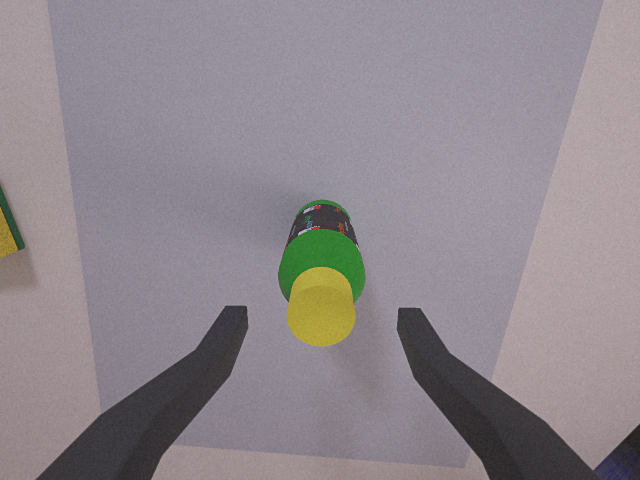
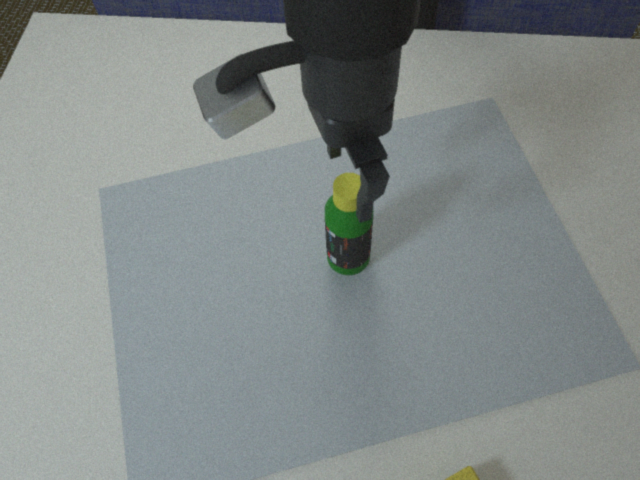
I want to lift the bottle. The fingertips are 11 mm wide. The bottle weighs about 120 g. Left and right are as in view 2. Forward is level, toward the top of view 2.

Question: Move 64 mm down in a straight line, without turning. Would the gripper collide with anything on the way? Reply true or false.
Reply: false
